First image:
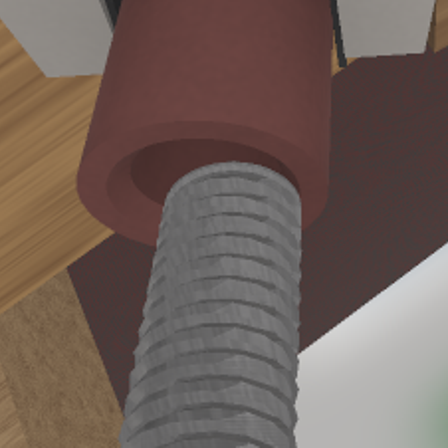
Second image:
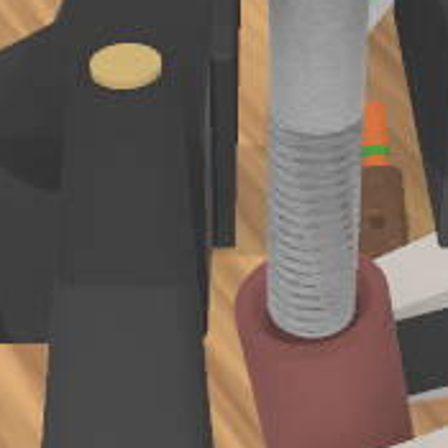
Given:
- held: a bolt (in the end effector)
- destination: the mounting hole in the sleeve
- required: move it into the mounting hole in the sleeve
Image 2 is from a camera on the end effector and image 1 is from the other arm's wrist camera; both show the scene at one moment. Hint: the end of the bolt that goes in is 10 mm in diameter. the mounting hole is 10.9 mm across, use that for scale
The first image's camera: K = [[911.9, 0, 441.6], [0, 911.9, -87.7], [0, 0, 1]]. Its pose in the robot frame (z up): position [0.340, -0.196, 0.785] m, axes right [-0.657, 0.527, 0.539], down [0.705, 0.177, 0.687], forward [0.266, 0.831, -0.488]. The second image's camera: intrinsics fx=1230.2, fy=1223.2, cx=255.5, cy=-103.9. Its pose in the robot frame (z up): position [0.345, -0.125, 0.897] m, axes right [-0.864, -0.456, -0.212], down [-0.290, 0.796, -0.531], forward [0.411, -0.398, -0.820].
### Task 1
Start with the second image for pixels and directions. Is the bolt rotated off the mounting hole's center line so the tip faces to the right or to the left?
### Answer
Left

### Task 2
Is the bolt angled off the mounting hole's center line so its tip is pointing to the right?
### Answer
No

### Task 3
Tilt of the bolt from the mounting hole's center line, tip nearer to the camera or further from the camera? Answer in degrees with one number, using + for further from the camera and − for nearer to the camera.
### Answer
1

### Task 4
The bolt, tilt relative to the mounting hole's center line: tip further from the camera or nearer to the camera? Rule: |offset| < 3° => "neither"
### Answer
neither

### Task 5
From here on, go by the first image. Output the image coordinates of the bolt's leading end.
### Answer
[233, 205]

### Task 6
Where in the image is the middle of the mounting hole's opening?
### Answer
[204, 192]

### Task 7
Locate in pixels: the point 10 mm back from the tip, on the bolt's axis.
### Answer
[220, 333]

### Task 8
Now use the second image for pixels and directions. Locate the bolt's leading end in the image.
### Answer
[310, 306]

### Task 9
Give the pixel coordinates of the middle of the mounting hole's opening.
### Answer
[310, 299]

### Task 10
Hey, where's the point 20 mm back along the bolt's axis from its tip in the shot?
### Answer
[314, 161]

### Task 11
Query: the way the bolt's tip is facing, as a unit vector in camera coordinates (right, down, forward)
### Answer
[0.00, 0.90, 0.43]

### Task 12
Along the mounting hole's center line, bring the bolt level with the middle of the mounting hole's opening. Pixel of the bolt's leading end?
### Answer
[312, 312]

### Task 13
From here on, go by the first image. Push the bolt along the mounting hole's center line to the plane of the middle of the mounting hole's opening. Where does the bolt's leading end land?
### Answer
[235, 194]

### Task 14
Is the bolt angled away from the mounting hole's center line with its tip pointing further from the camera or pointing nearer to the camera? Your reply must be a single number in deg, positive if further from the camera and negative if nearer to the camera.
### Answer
10

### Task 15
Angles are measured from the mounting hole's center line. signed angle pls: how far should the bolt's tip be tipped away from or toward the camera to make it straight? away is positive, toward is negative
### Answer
-10°
